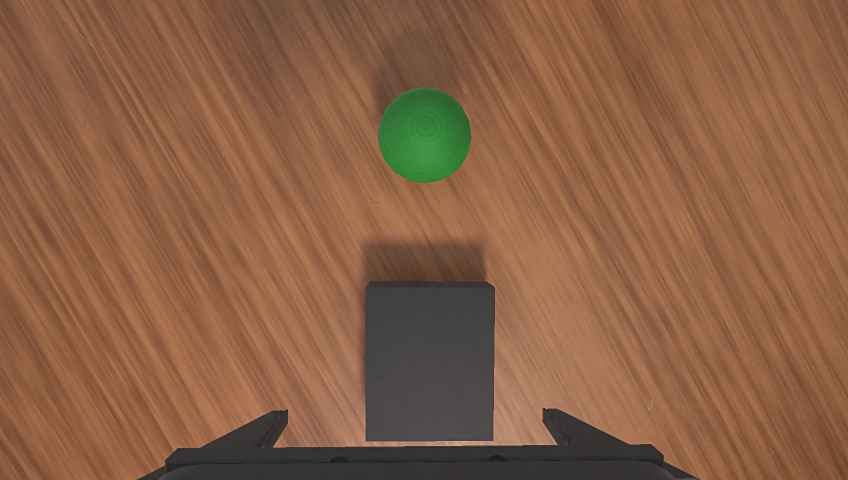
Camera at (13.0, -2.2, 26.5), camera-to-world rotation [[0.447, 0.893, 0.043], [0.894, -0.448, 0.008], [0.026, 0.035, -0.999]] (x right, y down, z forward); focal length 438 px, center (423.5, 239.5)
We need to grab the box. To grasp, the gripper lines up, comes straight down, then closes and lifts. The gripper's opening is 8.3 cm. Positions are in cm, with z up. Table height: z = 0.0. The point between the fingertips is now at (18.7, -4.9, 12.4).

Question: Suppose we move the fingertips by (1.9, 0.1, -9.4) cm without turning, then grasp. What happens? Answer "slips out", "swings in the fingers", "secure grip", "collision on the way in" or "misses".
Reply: misses
